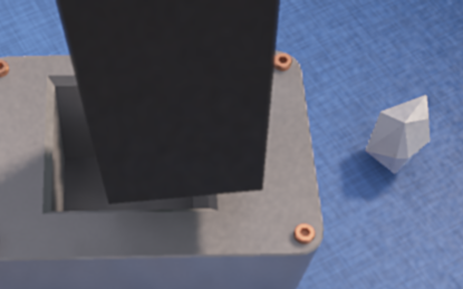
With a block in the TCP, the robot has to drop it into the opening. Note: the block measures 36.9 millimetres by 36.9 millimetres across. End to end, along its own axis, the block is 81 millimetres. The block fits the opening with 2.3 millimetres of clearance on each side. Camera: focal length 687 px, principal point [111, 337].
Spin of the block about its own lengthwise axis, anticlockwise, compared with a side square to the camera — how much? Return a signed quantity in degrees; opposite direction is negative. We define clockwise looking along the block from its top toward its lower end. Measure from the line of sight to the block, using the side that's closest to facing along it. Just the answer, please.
-1
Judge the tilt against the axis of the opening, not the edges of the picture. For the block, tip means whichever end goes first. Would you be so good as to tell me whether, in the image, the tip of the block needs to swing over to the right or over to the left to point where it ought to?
It needs to swing 7° over to the left.
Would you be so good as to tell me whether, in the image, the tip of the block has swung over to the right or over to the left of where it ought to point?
It has swung 7° over to the right.
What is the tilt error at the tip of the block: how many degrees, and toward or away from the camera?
2° toward the camera
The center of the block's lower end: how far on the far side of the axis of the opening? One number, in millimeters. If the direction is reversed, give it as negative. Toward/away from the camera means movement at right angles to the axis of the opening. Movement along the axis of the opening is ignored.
-7
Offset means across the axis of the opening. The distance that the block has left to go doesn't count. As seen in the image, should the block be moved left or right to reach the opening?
Left
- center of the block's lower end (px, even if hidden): [181, 137]
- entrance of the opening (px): [128, 140]
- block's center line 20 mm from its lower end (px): [176, 79]
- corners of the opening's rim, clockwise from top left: [53, 81], [201, 77], [209, 204], [50, 207]
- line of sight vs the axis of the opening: 38°
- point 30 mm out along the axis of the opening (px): [128, 57]
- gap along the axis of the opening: 11 mm
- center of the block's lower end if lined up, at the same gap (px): [128, 112]
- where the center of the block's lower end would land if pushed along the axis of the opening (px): [178, 164]
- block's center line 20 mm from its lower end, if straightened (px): [187, 80]
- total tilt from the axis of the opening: 7°
